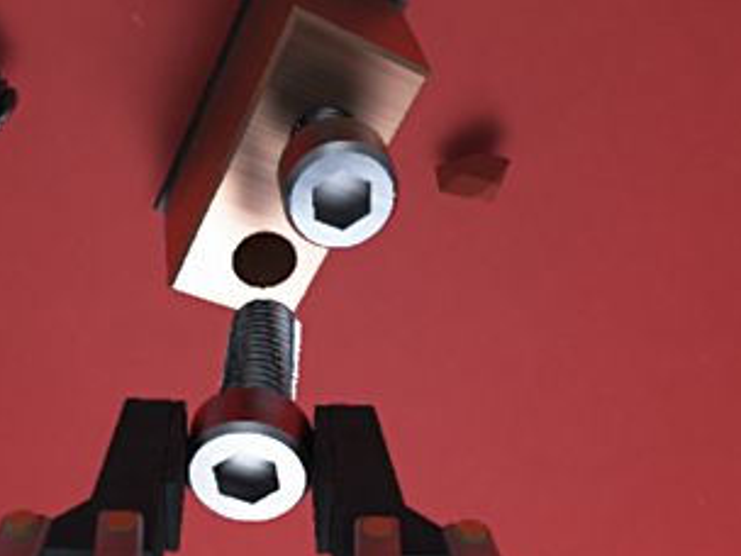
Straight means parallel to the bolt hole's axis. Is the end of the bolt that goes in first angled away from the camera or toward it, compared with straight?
away

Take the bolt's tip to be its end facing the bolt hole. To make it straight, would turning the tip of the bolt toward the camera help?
Yes

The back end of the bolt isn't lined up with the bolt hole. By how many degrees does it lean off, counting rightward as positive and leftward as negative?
-8°

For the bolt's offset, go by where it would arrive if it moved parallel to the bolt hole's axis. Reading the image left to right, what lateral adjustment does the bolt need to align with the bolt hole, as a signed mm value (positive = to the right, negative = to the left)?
+2.3 mm

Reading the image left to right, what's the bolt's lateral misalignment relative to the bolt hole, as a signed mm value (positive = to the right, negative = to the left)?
-2.3 mm
